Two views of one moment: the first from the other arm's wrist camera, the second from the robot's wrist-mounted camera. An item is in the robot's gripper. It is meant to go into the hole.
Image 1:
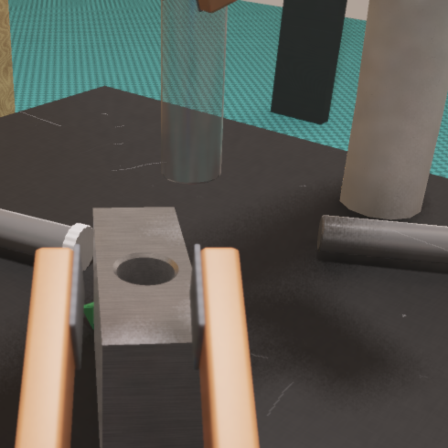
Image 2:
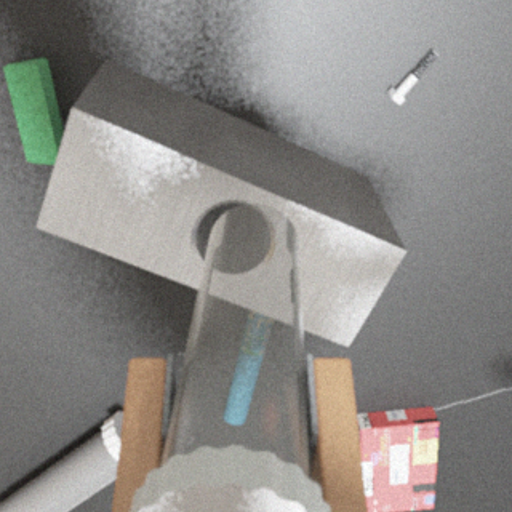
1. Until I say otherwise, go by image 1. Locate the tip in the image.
[190, 174]
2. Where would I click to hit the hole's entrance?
[145, 268]
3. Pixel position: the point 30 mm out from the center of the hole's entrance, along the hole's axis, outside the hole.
[148, 199]
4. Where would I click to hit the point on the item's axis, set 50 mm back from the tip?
[193, 36]
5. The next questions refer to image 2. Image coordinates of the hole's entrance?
[233, 241]
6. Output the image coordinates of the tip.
[254, 245]
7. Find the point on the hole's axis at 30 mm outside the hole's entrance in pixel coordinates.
[235, 285]
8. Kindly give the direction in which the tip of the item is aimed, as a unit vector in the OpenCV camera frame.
[0.05, -0.56, 0.83]
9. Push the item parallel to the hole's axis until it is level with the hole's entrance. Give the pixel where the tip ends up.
[248, 192]
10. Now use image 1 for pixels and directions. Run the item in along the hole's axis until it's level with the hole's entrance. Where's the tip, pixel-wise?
[185, 265]
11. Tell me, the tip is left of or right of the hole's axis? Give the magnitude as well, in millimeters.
right, 15.7 mm
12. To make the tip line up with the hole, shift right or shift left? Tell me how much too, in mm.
left, 15.7 mm
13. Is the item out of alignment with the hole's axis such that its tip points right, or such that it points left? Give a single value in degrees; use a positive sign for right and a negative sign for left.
2
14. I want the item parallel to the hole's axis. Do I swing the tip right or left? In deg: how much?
left, 2°
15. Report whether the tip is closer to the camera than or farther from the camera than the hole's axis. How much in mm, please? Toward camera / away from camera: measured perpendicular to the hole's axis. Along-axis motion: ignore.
farther, 4.2 mm
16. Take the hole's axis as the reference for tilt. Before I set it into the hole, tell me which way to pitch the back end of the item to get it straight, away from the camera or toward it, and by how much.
Toward the camera by 3°
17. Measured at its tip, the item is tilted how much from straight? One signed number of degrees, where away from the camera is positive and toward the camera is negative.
-3°
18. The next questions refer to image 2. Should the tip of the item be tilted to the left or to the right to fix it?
The tip should be tilted to the left.
